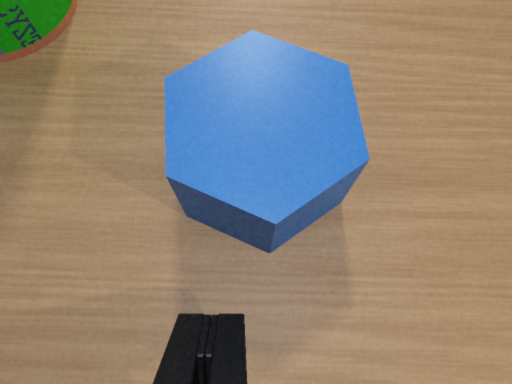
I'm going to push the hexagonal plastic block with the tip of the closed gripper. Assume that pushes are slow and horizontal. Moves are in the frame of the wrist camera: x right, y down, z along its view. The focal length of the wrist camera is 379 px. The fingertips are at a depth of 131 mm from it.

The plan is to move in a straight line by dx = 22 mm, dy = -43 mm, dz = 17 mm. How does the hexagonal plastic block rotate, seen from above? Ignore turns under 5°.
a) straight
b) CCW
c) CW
b

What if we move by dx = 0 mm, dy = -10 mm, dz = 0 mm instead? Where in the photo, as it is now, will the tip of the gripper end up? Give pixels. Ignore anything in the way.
(211, 304)
